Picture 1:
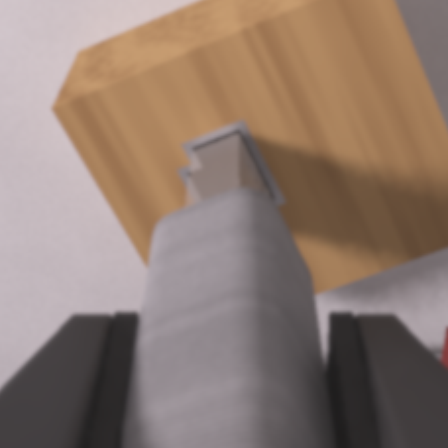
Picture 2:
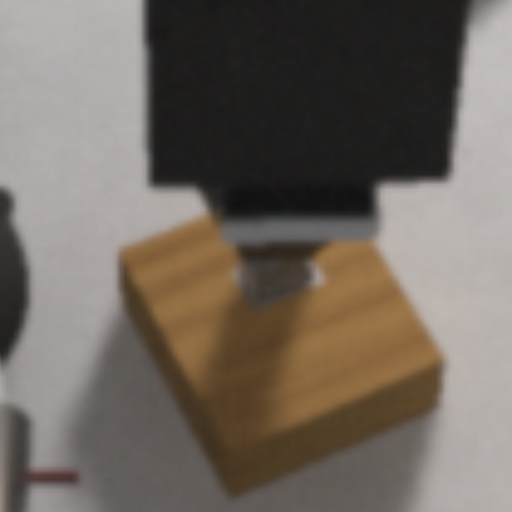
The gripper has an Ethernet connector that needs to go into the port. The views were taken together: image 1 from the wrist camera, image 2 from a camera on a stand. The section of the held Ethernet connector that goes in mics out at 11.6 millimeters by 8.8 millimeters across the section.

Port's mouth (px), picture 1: (234, 173)
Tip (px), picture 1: (233, 175)
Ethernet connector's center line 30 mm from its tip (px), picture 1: (233, 373)
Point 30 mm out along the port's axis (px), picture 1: (234, 369)
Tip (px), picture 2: (277, 275)
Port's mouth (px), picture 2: (278, 276)
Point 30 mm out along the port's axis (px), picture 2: (281, 180)
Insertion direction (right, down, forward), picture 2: [-0.05, 0.61, 0.79]
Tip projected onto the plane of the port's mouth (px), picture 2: (277, 276)
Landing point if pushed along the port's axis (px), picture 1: (233, 174)
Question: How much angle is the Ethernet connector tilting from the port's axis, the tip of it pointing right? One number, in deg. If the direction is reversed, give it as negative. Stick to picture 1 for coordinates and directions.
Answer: 0.0
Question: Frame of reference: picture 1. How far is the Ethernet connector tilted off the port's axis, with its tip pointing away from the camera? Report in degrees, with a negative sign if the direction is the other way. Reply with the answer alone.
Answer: -0.3
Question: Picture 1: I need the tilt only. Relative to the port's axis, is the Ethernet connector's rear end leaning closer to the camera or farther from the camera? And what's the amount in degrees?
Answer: Farther, 0.3°
